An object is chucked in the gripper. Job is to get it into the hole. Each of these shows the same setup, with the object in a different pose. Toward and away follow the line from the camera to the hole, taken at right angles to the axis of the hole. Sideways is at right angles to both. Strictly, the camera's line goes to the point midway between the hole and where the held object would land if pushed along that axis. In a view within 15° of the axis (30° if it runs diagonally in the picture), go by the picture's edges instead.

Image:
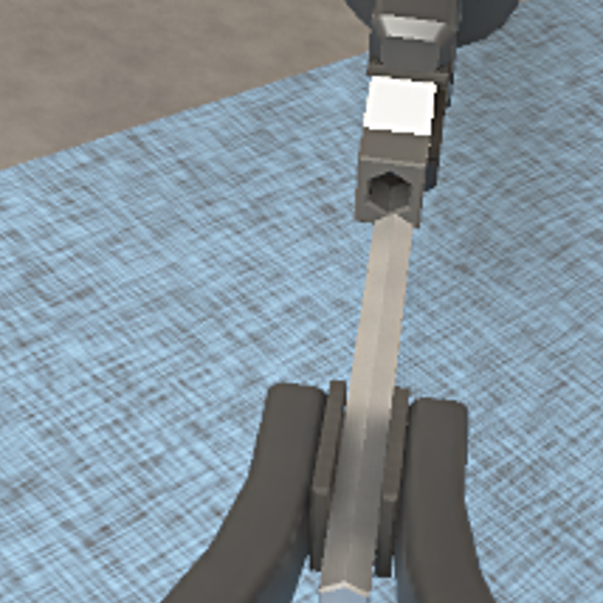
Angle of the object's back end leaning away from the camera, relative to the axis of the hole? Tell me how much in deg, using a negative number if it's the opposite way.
0
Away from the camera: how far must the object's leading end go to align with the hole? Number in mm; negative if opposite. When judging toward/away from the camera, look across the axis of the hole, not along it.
0
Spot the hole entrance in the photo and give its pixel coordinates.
(389, 194)

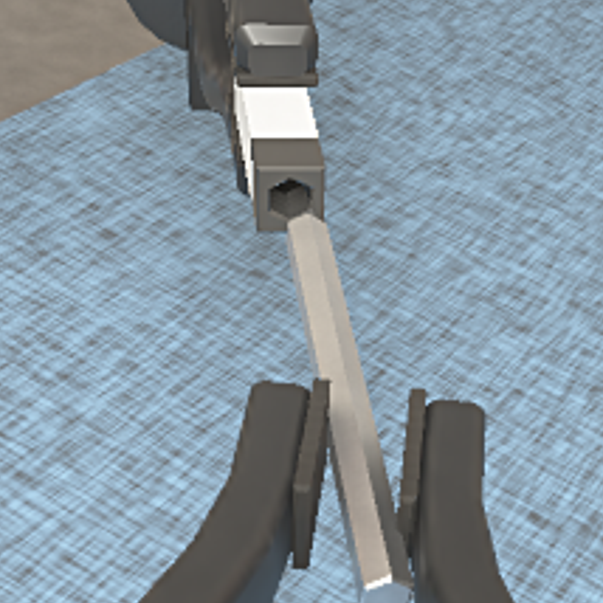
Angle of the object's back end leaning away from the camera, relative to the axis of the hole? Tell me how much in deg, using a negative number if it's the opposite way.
0
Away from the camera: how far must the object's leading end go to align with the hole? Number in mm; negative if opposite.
1
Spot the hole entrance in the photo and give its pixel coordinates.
(291, 201)

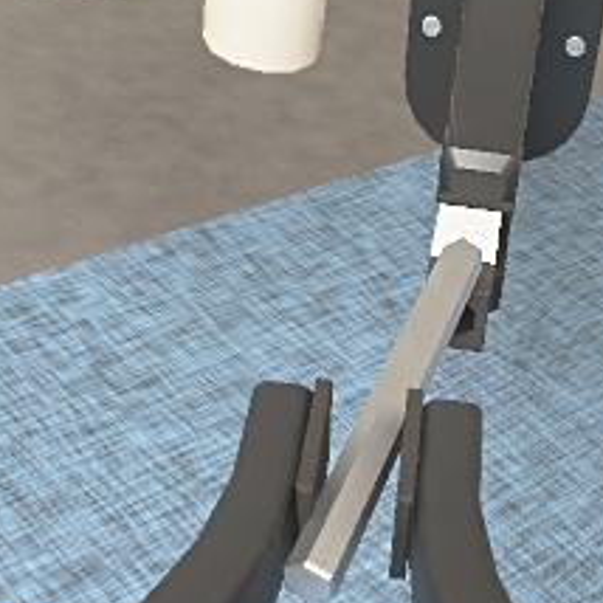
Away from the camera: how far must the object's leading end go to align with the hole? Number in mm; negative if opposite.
13
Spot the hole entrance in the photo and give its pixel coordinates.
(454, 320)

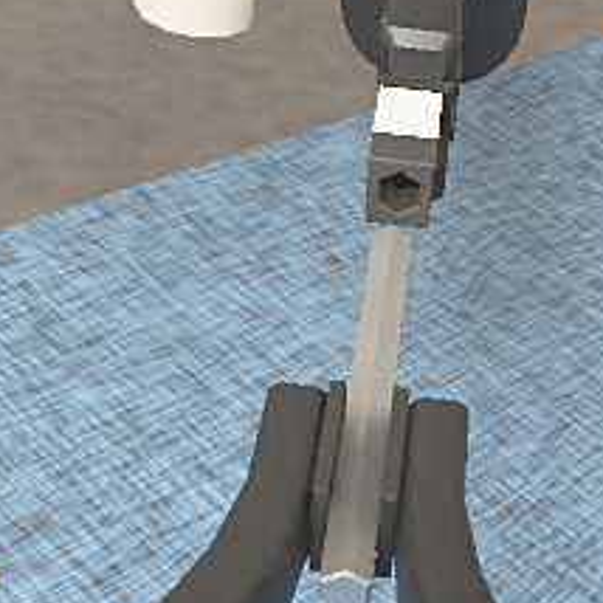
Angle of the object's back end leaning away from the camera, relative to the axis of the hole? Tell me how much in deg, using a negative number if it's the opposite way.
0
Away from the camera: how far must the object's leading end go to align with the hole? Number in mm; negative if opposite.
0
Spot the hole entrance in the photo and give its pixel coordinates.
(398, 194)

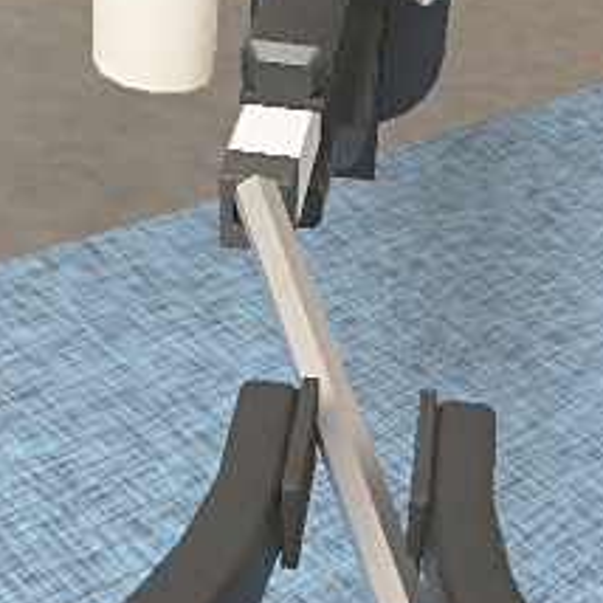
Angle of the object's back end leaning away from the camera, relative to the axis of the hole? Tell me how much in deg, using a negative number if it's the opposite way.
9
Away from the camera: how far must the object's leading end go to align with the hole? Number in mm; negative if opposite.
5
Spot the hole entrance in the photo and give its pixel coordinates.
(254, 216)
